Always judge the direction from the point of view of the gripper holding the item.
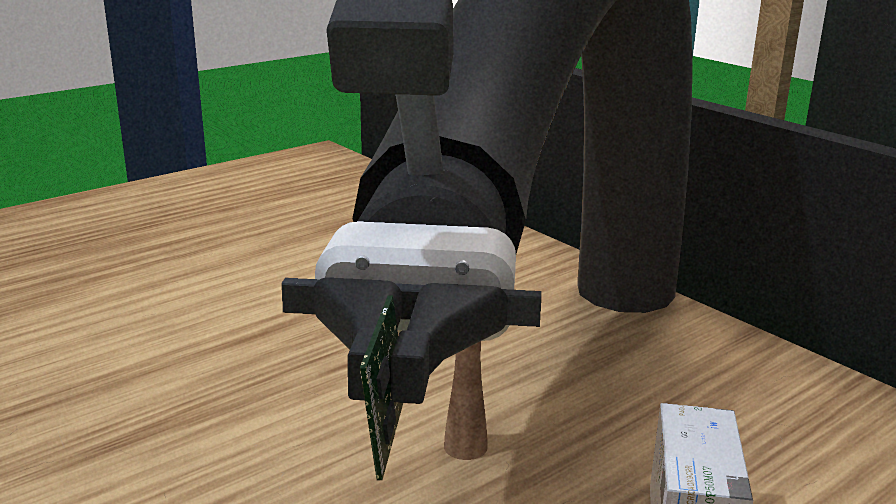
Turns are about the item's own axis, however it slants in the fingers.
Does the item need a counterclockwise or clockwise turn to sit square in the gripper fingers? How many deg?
7° counterclockwise

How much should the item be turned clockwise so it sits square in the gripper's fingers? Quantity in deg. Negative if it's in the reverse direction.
-7
